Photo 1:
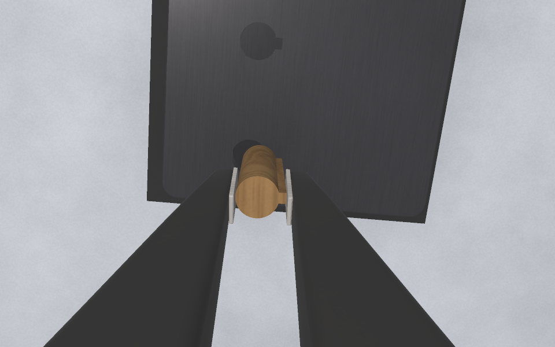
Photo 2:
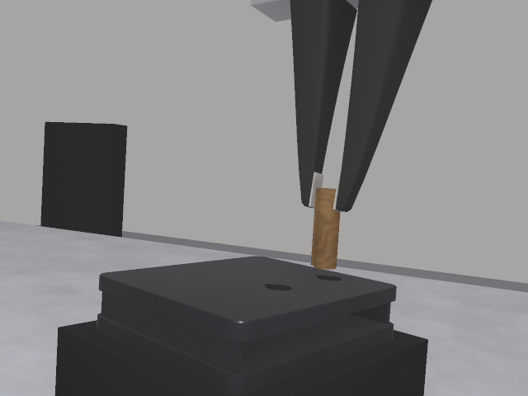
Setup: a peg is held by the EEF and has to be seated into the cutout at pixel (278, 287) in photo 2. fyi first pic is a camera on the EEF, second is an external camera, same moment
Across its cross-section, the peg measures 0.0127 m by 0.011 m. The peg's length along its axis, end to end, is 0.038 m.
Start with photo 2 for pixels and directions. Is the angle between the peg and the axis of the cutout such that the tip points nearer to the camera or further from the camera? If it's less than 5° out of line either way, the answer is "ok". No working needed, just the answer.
ok
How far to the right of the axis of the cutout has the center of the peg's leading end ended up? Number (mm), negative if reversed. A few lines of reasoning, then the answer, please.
Tip at x=324, y=267, cutout at x=278, y=287
Gap along the axis ≈ 4.7 mm
Pushed straight in, it lands at x=324, y=276
Its miss has a component of 44.5 px to the right
Scale that way ≈ 2.21 px/mm
Offset = 44.5 / 2.21 = 20.1 mm
Answer: 20.1
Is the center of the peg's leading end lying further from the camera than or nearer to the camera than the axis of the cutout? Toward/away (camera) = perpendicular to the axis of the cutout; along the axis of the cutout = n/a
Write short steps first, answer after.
Tip at x=324, y=267, cutout at x=278, y=287
Gap along the axis ≈ 4.7 mm
Pushed straight in, it lands at x=324, y=276
Its miss has a component of 14.3 px further from the camera
Scale that way ≈ 0.45 px/mm
Offset = 14.3 / 0.45 = 31.8 mm
Answer: Further
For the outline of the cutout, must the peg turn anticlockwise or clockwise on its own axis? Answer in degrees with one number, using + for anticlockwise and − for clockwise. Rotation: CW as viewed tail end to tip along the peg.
-3
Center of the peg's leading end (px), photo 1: x=259, y=161
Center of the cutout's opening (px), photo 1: x=258, y=41
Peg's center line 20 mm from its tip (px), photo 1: x=258, y=178
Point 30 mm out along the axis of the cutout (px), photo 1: x=256, y=40
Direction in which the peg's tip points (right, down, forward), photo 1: [-0.02, -0.26, 0.97]
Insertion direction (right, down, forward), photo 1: [-0.02, -0.26, 0.97]
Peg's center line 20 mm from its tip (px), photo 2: x=327, y=225
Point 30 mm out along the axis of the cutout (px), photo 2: x=283, y=217
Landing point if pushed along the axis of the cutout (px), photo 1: x=259, y=158
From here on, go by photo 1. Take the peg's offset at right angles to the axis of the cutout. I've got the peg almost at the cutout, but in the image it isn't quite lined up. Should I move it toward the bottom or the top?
top
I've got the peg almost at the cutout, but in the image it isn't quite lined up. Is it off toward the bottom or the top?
bottom
